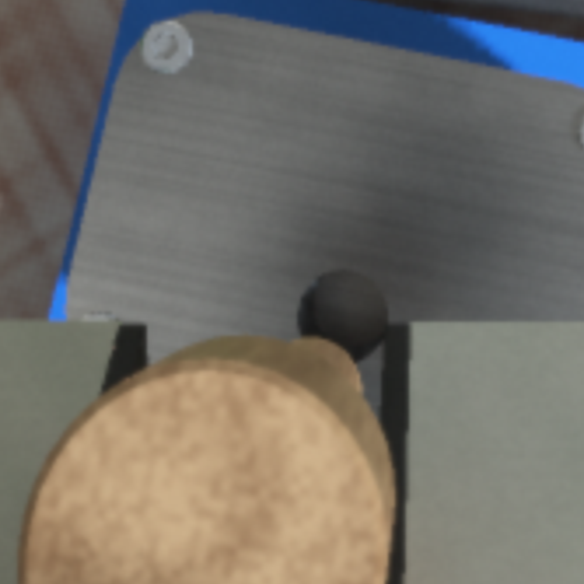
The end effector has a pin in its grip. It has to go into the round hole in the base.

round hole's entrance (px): (342, 317)
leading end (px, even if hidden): (310, 391)
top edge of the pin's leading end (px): (310, 351)
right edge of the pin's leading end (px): (347, 391)
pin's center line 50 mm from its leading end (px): (254, 476)
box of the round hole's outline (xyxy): [297, 270, 387, 365]
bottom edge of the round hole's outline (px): (341, 365)
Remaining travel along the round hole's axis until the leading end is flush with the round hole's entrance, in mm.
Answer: Unclear from nearly end-on: probably 47 to 72 mm. A look from the side would settle it.
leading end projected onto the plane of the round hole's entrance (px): (346, 336)
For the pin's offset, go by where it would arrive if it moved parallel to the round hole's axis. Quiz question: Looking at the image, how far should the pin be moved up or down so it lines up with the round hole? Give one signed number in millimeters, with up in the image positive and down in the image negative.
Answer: +2.2 mm
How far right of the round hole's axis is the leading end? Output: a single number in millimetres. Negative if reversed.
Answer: 0.5
